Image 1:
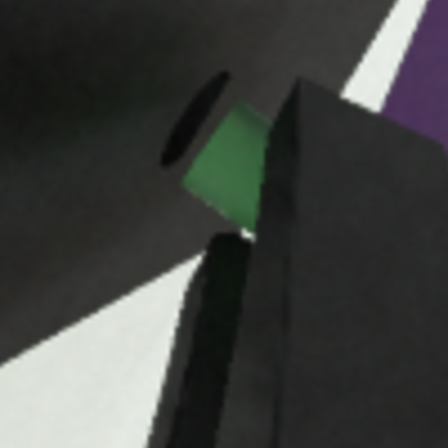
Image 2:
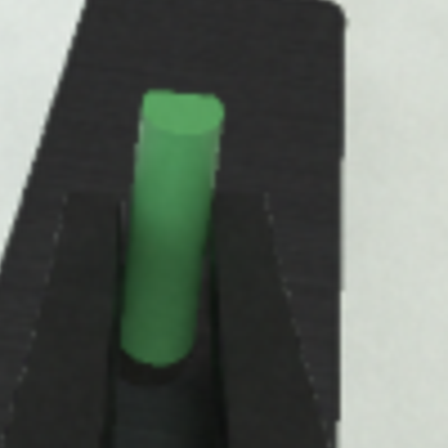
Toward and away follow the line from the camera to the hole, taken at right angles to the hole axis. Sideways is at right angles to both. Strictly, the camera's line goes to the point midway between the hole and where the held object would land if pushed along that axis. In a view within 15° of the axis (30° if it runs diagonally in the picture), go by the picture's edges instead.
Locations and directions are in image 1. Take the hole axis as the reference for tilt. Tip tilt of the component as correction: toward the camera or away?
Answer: As correction, the tip should be tilted 10° away from the camera.

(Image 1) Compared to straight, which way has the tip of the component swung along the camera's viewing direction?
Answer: Toward the camera

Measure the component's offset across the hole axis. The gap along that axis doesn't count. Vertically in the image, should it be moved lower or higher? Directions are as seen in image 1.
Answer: Higher

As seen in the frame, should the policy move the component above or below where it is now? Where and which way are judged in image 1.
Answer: Above

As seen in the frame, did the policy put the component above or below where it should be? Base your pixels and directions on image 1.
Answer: Below
